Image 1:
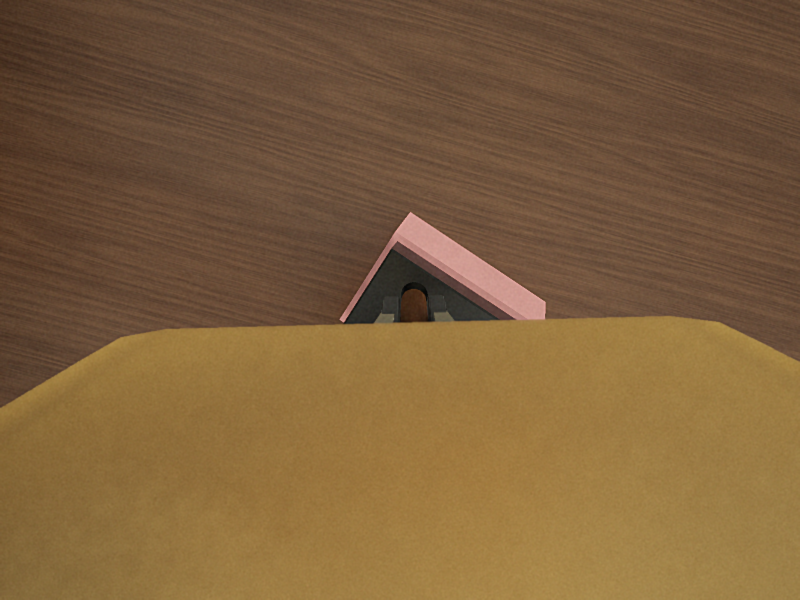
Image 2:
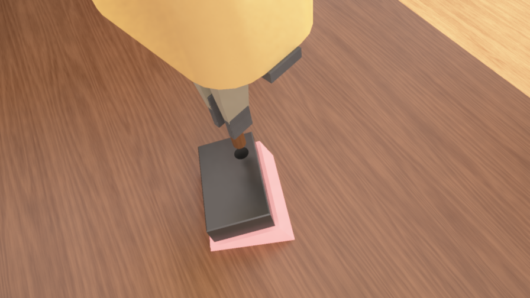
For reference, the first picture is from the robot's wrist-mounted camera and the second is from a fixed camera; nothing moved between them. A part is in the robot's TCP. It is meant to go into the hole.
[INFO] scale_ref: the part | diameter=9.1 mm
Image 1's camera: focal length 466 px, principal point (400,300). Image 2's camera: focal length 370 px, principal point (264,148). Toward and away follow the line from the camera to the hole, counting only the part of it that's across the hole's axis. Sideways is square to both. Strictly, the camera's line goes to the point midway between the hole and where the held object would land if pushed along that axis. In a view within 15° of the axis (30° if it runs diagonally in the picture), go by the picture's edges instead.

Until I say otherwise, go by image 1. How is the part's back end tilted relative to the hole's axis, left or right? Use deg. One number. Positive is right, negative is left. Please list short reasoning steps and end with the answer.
Tip at (413,300)
20 mm back along its center line: (414,317)
If it were straight, that would be at (407,317)
The difference has a component of 6.4 px right
At about 3.03 px/mm, that's 6.4 / 3.03 = 2.1 mm
Its back end leans asin(2.1 / 20) = 6° that way, so its tip points left
Answer: 6
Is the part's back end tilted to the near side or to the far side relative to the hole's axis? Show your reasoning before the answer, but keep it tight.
Tip at (413,300)
20 mm back along its center line: (414,317)
If it were straight, that would be at (407,317)
The difference has a component of 2.6 px to the near side
At about 2.85 px/mm, that's 2.6 / 2.85 = 0.9 mm
Its back end leans asin(0.9 / 20) = 3° that way, so its tip points to the far side
Answer: near side
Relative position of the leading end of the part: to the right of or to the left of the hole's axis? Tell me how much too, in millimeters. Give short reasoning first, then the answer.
Tip at (413,300), hole at (414,295)
Gap along the axis ≈ 10.7 mm
Pushed straight in, it lands at (416,292)
Its miss has a component of 1.1 px right
Scale that way ≈ 2.54 px/mm
Offset = 1.1 / 2.54 = 0.4 mm
Answer: right, 0.4 mm
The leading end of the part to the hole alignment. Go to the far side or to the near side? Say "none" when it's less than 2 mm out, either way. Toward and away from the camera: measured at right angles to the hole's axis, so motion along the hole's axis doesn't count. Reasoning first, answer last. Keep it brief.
Image 1: tip at (413,300), hole at (414,295)
Image 2: tip at (239,143), hole at (241,153)
Let g be the gap along the axis, d the offset away from image 1's camera, and s the offset to the right in image 1
s ≈ 0.4 mm
In image 1 it looks 1.8 mm out along the axis: 0.3 g + 0.96 d = 1.8
In image 2 it looks 6.4 mm out along the axis: 0.62 g - 0.05 d - 0.78 s = 6.4
Solving: g = 10.7 mm, d = -1.5 mm
Answer: none
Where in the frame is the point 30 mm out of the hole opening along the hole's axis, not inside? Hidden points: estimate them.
(404,320)
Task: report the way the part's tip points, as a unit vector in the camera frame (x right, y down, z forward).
[0.02, -0.28, 0.96]
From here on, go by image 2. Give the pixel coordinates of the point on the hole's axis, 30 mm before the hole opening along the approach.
(230,126)
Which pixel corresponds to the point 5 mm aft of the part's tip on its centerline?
(238,139)
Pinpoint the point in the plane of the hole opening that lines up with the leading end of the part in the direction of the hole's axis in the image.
(243,152)
